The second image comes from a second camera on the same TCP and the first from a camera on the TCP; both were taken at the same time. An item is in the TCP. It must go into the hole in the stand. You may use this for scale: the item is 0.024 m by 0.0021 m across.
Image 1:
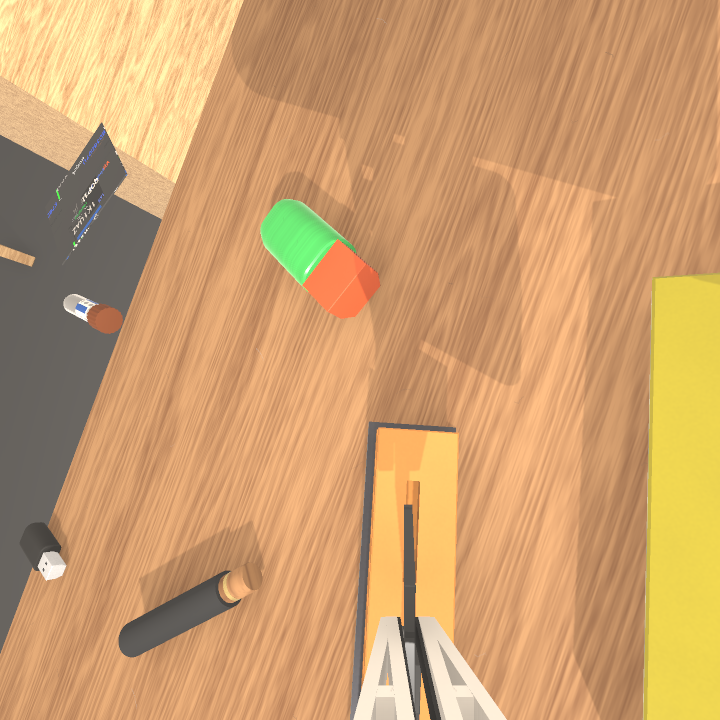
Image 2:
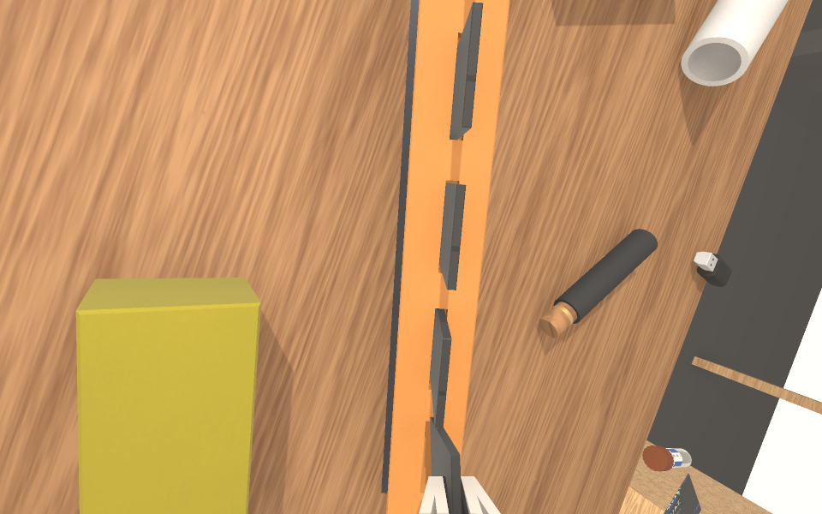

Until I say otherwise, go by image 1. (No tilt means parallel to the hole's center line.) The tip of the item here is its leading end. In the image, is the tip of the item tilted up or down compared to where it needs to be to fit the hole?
up
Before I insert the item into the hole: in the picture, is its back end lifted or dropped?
Dropped
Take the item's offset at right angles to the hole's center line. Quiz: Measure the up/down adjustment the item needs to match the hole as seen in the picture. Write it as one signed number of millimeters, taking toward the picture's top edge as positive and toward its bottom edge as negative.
+4 mm
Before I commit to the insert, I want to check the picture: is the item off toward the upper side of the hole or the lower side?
It's off toward the lower side in the picture.
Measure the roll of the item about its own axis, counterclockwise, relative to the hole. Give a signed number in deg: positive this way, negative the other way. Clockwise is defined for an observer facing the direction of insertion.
4
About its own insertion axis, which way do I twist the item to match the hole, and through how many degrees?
Clockwise, through 4 degrees.
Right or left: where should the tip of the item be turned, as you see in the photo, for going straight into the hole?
left
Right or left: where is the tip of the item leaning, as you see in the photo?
right
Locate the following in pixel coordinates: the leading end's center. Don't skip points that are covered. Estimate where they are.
(408, 548)
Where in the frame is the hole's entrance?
(411, 530)
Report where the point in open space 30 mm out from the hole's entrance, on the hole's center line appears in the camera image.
(428, 555)
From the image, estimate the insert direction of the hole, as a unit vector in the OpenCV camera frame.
[0.00, 0.20, 0.98]
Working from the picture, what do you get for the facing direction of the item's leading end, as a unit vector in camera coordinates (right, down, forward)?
[0.09, -0.15, 0.98]
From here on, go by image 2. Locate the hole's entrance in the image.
(428, 458)
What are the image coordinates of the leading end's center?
(434, 459)
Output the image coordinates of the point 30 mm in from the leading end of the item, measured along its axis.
(455, 509)
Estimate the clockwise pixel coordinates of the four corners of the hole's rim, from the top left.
(425, 421), (437, 421), (431, 493), (419, 493)
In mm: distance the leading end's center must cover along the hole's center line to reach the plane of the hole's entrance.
5 mm
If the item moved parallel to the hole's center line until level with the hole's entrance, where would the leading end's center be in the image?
(433, 447)
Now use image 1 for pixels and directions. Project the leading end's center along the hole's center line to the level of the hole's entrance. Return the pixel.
(406, 545)
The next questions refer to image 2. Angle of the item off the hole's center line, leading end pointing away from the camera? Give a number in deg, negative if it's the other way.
19
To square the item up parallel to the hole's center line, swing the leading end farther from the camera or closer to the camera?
closer
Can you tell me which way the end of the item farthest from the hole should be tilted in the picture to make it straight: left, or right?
Left
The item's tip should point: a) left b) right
b
